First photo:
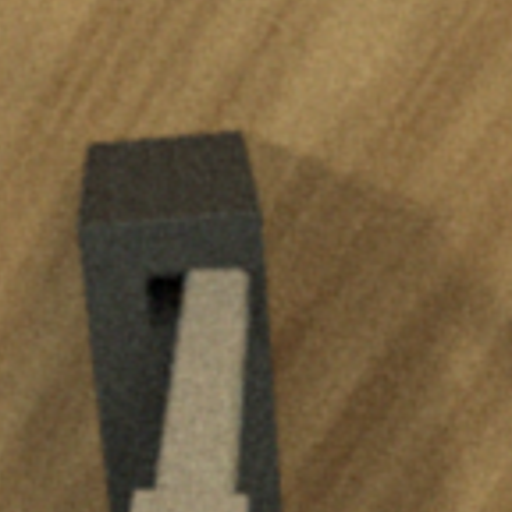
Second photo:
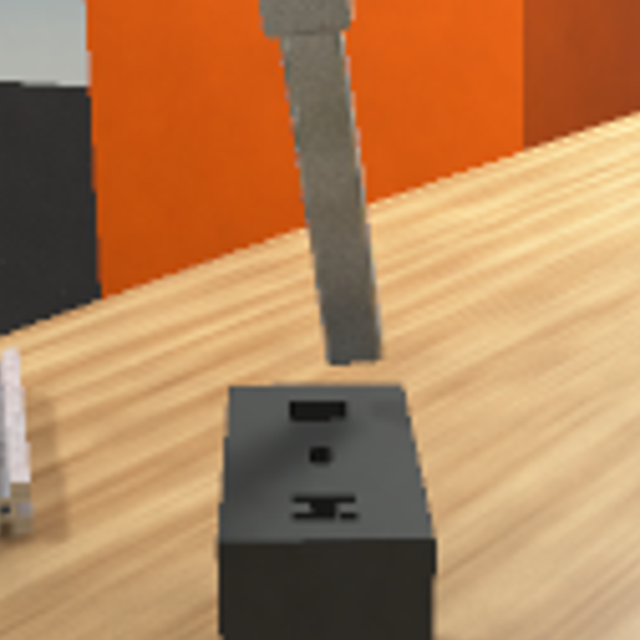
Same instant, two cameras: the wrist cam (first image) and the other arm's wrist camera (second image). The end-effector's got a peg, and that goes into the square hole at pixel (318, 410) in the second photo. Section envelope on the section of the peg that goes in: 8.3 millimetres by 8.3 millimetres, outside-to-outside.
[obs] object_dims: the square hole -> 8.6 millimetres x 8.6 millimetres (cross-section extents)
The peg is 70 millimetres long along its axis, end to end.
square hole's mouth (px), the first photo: [177, 300]
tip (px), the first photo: [216, 296]
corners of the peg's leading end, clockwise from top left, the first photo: [186, 269], [247, 271], [247, 322], [187, 320]
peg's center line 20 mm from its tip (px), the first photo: [208, 378]
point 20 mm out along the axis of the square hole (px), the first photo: [180, 361]
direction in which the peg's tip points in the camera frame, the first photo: [0.11, -0.45, 0.89]
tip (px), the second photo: [355, 351]
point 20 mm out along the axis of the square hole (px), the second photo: [315, 275]
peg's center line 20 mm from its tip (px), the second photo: [338, 222]
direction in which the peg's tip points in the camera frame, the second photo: [0.17, 0.86, 0.48]
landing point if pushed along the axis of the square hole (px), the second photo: [356, 401]
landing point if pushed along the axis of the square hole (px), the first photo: [214, 275]
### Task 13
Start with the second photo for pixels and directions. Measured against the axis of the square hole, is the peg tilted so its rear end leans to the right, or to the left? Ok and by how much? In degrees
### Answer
6° left
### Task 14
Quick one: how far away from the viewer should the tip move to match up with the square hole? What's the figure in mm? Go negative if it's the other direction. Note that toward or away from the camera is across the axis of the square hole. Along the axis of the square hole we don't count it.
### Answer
-3.7
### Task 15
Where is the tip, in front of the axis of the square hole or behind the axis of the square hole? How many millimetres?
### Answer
3.7 mm behind
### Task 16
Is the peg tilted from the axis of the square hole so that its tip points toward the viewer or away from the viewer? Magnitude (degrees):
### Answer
7° away
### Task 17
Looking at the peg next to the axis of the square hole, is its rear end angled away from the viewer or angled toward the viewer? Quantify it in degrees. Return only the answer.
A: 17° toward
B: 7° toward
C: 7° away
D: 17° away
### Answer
B
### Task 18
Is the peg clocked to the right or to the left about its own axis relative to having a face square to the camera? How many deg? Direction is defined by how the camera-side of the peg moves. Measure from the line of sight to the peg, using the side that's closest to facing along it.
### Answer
Unclear from this view: somewhere between 16° left and 25° right. A closer look or another angle would help.
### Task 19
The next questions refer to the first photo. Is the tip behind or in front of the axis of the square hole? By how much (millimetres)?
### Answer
3.4 mm in front
